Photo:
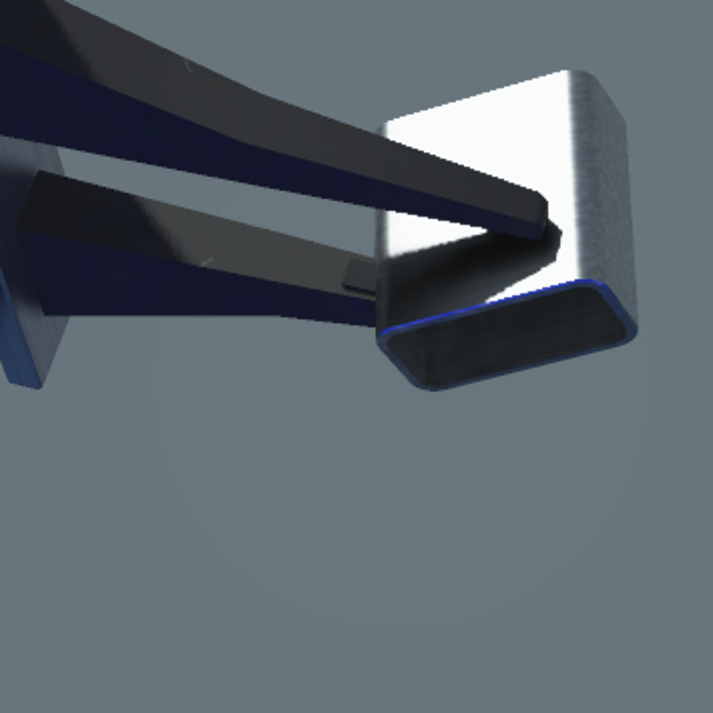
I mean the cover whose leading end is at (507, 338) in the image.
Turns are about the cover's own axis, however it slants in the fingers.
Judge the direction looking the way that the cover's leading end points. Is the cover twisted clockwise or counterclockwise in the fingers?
Clockwise
